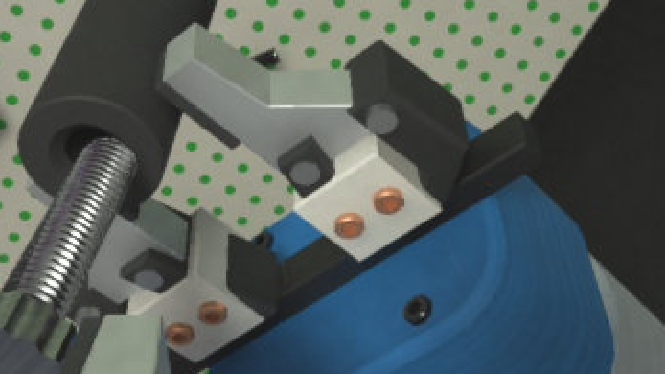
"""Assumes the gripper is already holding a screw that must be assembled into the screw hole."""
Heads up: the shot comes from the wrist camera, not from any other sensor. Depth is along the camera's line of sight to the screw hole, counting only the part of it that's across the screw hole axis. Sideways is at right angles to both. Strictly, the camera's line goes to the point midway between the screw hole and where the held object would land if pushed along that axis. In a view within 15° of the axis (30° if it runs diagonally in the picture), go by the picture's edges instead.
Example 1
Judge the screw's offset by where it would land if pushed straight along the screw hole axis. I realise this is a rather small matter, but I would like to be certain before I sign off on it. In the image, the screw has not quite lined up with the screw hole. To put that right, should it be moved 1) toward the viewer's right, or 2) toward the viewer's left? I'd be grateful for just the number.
2

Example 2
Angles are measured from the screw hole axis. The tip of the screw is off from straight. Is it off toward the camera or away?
away

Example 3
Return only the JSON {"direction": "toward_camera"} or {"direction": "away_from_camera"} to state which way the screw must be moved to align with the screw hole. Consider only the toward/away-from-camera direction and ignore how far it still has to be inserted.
{"direction": "away_from_camera"}

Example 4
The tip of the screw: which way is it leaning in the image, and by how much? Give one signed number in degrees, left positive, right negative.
-4°

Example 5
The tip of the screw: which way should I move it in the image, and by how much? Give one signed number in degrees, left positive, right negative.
4°
